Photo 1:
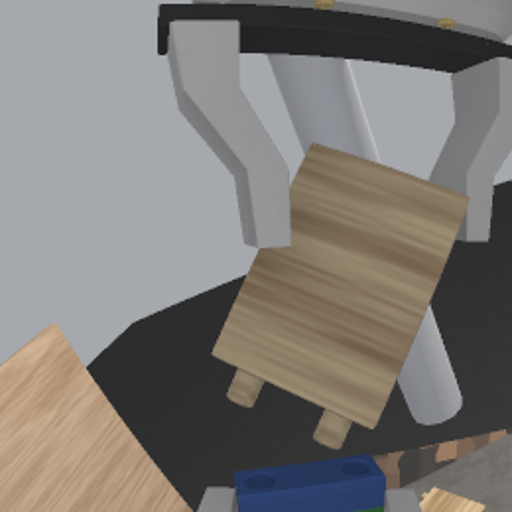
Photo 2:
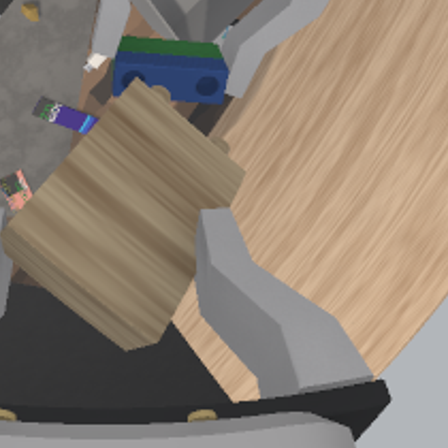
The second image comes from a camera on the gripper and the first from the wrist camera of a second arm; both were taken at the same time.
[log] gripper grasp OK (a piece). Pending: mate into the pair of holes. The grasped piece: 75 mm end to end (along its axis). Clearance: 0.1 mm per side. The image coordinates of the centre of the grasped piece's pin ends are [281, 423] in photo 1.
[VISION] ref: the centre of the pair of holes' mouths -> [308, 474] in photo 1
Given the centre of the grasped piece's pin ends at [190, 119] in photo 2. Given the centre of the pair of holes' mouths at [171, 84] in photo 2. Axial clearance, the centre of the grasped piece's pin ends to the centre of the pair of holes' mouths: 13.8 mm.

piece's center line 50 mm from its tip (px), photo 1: [356, 255]
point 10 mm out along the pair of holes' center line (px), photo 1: [307, 441]
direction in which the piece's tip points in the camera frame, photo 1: [-0.41, 0.91, -0.01]
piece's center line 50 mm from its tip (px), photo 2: [119, 225]
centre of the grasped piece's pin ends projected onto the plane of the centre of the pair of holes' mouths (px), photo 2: [185, 98]
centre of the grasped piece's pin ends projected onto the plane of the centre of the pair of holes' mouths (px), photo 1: [284, 467]
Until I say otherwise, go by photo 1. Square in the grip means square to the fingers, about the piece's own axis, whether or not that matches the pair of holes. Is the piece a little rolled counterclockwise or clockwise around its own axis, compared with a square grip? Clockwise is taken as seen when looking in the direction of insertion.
clockwise
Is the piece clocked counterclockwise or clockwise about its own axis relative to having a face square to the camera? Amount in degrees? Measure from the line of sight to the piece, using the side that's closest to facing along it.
clockwise, 11.3°
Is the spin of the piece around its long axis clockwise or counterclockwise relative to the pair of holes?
clockwise
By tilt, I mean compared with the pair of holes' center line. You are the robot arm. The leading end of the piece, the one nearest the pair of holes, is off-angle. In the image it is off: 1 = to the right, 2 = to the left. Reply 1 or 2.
2
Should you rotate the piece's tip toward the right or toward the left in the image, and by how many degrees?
Toward the right, 26.6°
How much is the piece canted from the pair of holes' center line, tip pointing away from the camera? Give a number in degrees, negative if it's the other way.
-16.3
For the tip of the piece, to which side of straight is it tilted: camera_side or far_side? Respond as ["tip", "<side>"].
["tip", "camera_side"]
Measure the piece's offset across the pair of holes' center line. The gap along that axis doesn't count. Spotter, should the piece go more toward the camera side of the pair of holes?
Yes
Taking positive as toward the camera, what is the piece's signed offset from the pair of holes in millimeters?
-4 mm
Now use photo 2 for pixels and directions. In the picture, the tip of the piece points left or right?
right
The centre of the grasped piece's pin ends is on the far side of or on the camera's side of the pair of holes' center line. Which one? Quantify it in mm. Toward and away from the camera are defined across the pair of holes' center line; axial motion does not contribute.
far side, 7 mm
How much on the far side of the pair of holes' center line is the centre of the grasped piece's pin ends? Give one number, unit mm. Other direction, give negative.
7
